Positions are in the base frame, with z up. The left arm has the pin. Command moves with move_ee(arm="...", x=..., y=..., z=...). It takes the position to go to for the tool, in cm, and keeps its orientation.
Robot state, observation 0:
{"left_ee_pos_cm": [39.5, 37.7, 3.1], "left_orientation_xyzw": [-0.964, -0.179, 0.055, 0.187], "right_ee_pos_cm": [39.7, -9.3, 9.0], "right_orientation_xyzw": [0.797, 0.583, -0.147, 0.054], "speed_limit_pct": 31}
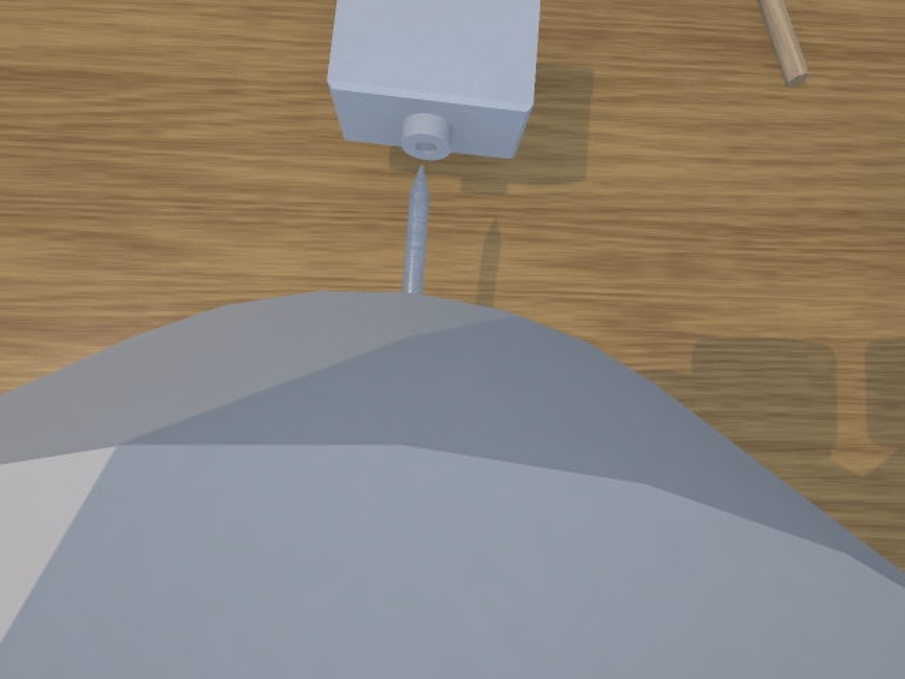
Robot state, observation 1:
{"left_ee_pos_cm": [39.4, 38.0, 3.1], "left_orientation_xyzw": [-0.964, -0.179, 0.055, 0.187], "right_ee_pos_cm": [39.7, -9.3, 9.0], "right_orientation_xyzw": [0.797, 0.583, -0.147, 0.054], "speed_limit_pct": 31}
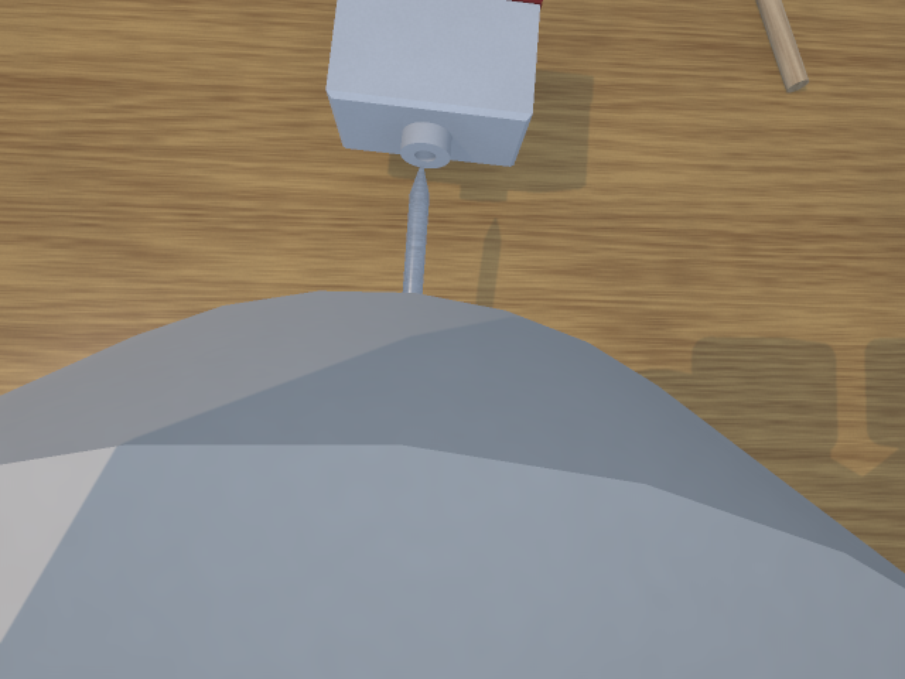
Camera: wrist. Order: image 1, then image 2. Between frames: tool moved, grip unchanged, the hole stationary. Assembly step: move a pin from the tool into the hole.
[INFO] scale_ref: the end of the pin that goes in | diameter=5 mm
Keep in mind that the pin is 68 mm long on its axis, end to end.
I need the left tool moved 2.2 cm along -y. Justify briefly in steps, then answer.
Now at [39.4, 38.0, 3.1]
Move by [0.0, -2.2, 0.0]
x: 39.4 + 0.0 = 39.4
y: 38.0 - 2.2 = 35.8
z: 3.1 + 0.0 = 3.1
So: move_ee(arm="left", x=39.4, y=35.8, z=3.1)
